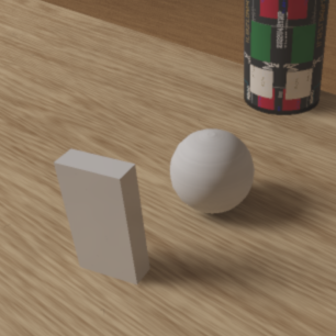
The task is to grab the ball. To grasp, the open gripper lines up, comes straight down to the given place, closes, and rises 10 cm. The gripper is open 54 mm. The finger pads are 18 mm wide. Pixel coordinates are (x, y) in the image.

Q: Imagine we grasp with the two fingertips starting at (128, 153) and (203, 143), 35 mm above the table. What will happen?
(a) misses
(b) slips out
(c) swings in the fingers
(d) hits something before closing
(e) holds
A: d
